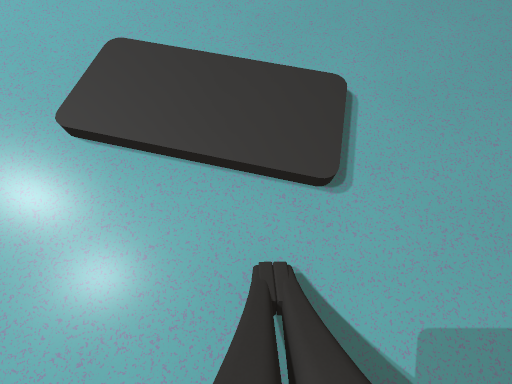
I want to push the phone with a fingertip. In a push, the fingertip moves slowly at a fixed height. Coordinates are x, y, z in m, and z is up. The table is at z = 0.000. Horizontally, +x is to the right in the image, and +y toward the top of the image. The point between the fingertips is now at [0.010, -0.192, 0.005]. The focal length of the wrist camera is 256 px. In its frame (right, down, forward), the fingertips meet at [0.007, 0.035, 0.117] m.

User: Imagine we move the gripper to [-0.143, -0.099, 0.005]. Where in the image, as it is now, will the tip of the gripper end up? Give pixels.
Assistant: [14, 107]

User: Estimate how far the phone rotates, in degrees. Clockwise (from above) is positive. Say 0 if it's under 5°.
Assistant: 0
